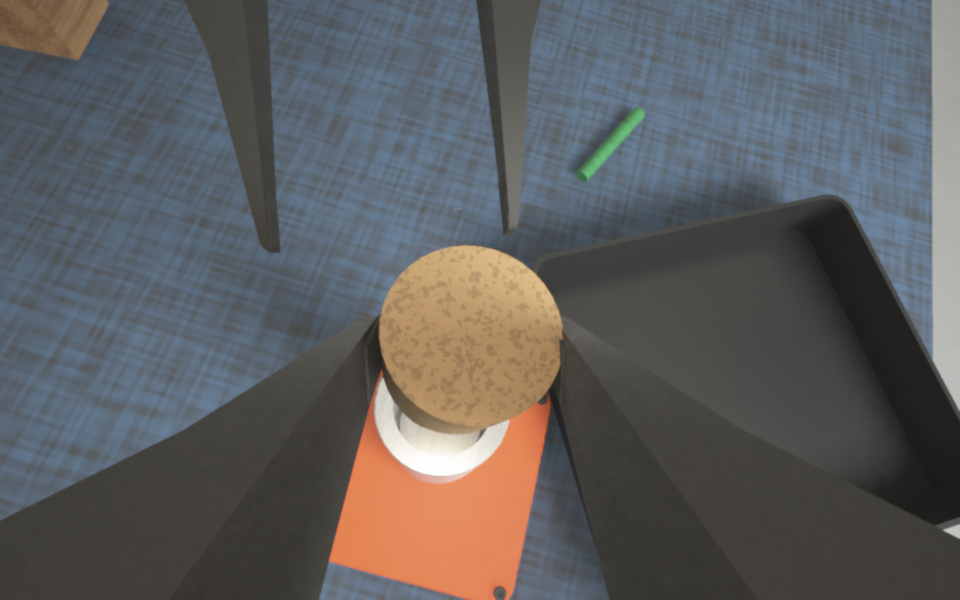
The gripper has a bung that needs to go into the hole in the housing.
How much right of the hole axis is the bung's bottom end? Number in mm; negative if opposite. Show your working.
Bottom at [442, 380], hole at [442, 405]
Gap along the axis ≈ 44.8 mm
Pushed straight in, it lands at [439, 407]
Its miss has a component of 3.4 px left
Scale that way ≈ 3.05 px/mm
Offset = 3.4 / 3.05 = 1.1 mm
Final answer: -1.1
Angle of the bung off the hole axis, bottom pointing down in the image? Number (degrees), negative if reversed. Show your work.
Bottom at [442, 380]
30 mm back along its center line: [461, 350]
If it were straight, that would be at [445, 350]
The difference has a component of 0.1 px up in the image
At about 4.79 px/mm, that's 0.1 / 4.79 = 0.0 mm
Its rear end leans asin(0.0 / 30) = 0° that way
Final answer: 0
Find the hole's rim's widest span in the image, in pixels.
100 px
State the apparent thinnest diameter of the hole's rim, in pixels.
98 px
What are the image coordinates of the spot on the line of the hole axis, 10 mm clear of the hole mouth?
[443, 400]
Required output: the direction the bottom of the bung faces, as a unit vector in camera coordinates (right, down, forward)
[-0.19, 0.33, 0.92]
